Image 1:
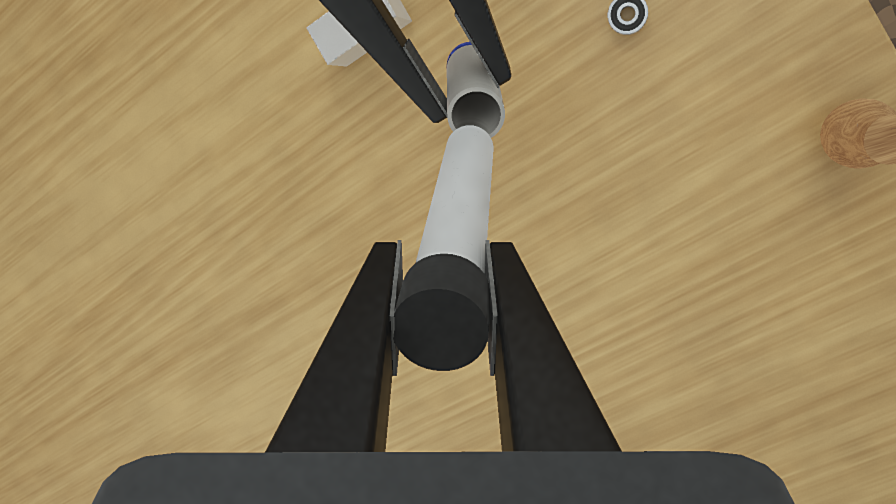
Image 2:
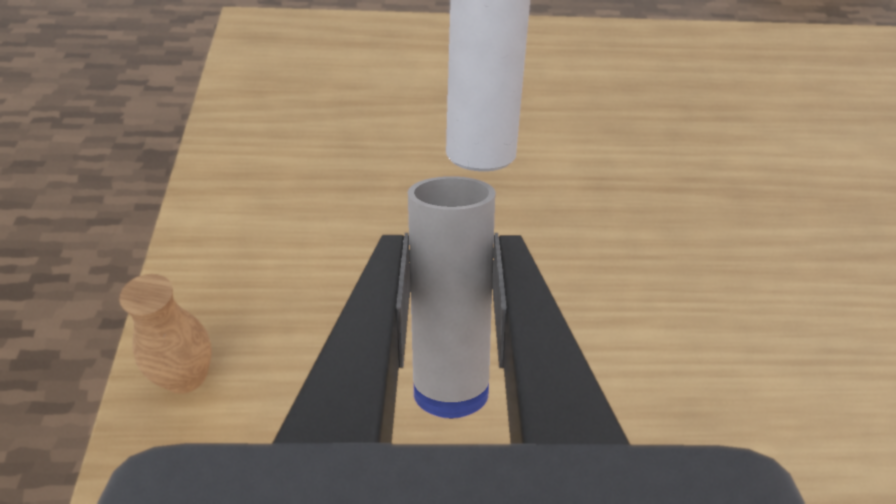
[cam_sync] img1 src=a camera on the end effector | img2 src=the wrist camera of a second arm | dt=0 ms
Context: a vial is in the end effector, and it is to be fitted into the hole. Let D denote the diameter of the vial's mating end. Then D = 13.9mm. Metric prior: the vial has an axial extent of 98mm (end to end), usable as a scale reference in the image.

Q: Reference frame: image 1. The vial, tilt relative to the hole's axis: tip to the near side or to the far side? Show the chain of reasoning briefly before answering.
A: Tip at (470, 147)
50 mm back along its center line: (458, 215)
If it were straight, that would be at (477, 231)
The difference has a component of 17.1 px to the near side
At about 3.73 px/mm, that's 17.1 / 3.73 = 4.6 mm
Its tail end leans asin(4.6 / 50) = 5° that way, so its tip points to the far side
So: far side

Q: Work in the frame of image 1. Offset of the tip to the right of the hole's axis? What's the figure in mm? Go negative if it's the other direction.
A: -2.7

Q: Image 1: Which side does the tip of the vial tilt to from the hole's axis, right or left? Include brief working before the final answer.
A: Tip at (470, 147)
50 mm back along its center line: (458, 215)
If it were straight, that would be at (477, 231)
The difference has a component of 16.5 px left
At about 4.28 px/mm, that's 16.5 / 4.28 = 3.9 mm
Its tail end leans asin(3.9 / 50) = 4° that way, so its tip points right
So: right

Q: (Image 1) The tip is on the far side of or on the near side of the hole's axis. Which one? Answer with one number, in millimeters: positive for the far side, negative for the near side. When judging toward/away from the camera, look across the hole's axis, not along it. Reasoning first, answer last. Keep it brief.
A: Image 1: tip at (470, 147), hole at (476, 115)
Image 2: tip at (480, 157), hole at (451, 192)
Let g be the gap along the axis, d the offset away from image 1's camera, and s the offset to the right in image 1
s ≈ -2.7 mm
In image 1 it looks 9.0 mm out along the axis: 0.35 g + 0.93 d + 0.02 s = 9.0
In image 2 it looks 7.0 mm out along the axis: 0.93 g + 0.34 d + 0.16 s = 7.0
Solving: g = 5.1 mm, d = 7.8 mm
So: 7.8

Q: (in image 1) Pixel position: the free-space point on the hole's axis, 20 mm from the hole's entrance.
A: (479, 141)

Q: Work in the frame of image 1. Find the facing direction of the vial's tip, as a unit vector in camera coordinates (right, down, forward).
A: [0.08, -0.45, 0.89]

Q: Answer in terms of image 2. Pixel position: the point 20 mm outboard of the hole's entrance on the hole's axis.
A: (451, 90)

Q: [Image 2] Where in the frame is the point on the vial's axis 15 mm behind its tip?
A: (485, 84)

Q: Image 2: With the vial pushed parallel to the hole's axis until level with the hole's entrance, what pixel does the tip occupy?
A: (480, 181)

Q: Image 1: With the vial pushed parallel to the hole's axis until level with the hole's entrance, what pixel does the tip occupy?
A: (469, 140)

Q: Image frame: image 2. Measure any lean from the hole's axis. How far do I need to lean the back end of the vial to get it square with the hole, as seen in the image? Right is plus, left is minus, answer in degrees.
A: -2°

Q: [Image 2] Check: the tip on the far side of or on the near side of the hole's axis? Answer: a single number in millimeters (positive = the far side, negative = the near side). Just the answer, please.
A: 5.9

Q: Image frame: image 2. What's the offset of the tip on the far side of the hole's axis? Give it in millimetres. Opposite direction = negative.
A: 5.9
